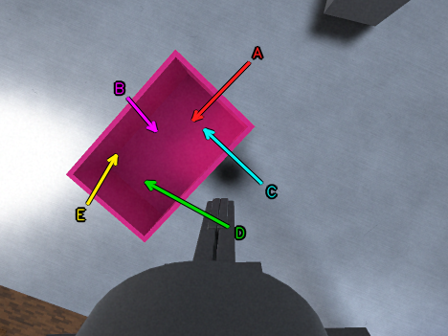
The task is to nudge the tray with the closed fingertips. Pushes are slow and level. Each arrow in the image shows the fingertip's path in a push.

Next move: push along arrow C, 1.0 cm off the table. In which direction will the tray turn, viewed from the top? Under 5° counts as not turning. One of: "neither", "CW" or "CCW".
CCW
